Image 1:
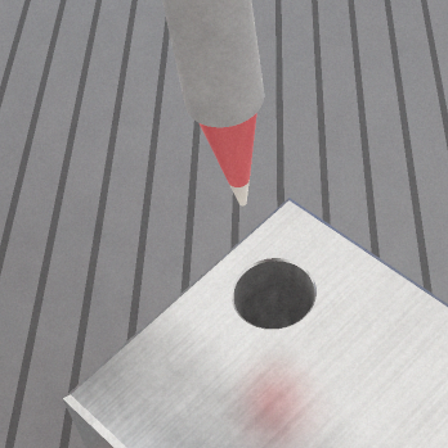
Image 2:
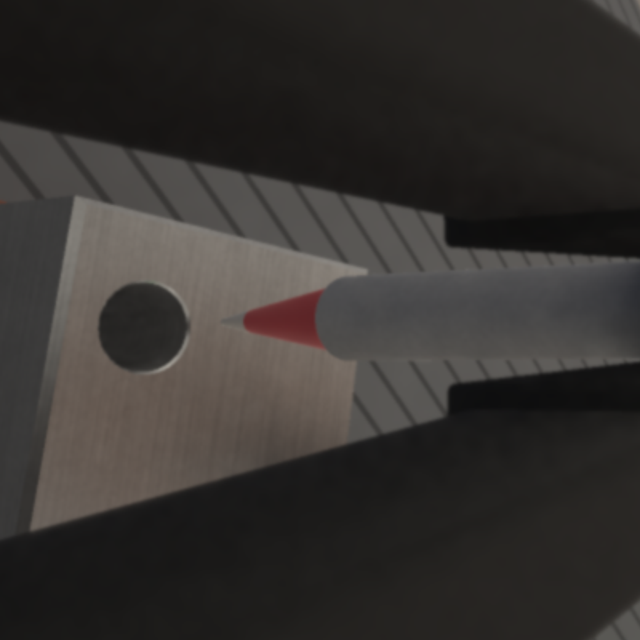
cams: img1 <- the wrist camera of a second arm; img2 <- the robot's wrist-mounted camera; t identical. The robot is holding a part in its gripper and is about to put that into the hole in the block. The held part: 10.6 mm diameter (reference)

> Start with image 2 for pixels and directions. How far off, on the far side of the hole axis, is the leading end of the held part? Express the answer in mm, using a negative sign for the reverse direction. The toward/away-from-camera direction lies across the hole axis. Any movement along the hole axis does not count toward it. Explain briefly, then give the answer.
Image 2: leading end at [223, 322], hole at [146, 327]
Image 1: leading end at [242, 203], hole at [273, 292]
Let g be the gap along the axis, d the offset away from image 2's camera, and s the offset downward in image 2
s ≈ -0.4 mm
In image 2 it looks 8.7 mm out along the axis: 0.57 g + 0.82 d = 8.7
In image 1 it looks 13.6 mm out along the axis: 0.56 g - 0.54 d - 0.62 s = 13.6
Solving: g = 20.4 mm, d = -3.6 mm
Answer: -3.6
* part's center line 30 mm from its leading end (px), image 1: [216, 55]
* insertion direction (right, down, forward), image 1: [0.14, 0.65, 0.75]
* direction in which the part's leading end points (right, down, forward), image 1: [0.14, 0.65, 0.75]
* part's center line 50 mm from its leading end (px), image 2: [534, 313]
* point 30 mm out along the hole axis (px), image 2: [299, 322]
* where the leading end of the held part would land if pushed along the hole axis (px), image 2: [121, 325]
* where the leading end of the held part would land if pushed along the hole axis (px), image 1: [256, 281]
